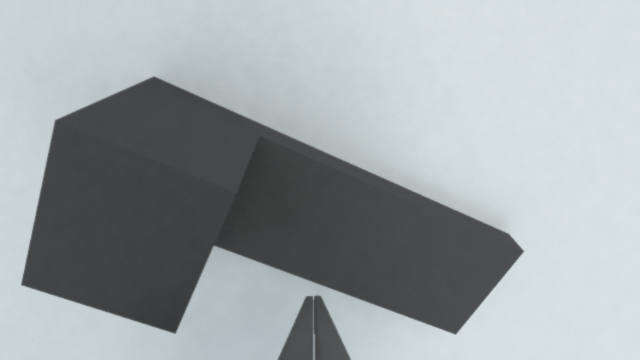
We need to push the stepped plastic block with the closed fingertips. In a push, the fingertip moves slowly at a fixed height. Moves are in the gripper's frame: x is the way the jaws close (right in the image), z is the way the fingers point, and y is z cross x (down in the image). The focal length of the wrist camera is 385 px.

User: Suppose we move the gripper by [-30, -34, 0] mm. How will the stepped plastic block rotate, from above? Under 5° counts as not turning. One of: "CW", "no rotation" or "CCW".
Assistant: no rotation

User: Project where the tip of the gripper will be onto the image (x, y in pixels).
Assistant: [194, 199]

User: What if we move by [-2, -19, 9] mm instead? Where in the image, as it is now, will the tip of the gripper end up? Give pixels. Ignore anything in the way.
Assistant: [306, 232]

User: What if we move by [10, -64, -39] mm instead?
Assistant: [385, 131]

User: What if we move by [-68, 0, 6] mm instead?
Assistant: [90, 292]

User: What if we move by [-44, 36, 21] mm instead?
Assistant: [198, 339]
